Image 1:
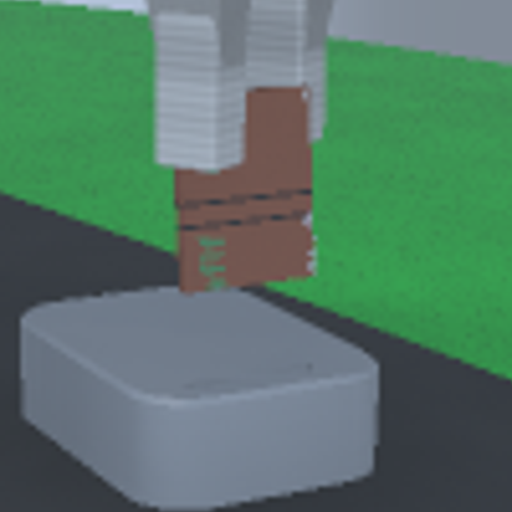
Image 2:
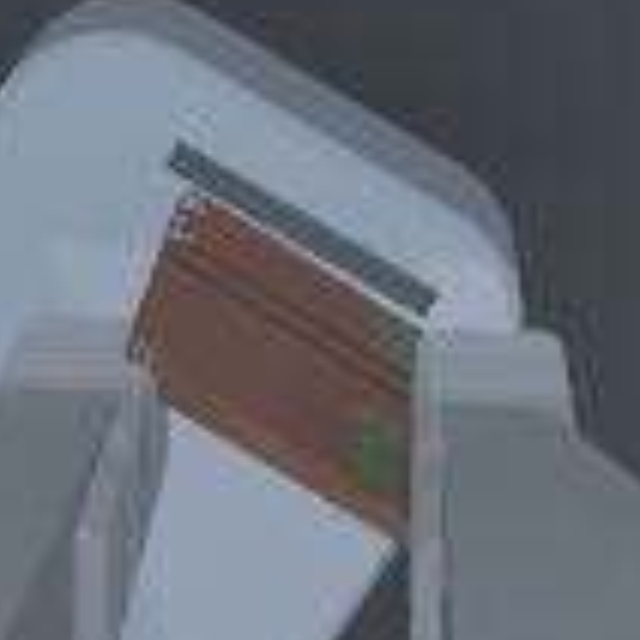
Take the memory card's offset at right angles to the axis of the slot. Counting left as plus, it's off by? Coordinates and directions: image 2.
-1.8 mm
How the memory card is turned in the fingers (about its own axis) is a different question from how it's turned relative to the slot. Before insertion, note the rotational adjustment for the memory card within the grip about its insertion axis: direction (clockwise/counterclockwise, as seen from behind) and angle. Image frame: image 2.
Counterclockwise, 31°
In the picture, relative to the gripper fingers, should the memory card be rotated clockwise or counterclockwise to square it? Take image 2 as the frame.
It should be rotated counterclockwise.
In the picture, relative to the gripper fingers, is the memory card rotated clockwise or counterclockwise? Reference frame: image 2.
It's rotated clockwise.
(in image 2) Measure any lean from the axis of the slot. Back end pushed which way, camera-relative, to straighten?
Toward the camera.
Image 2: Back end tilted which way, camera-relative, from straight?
Away from the camera.
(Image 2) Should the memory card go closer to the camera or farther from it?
Farther
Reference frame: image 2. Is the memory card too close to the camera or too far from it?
Too close
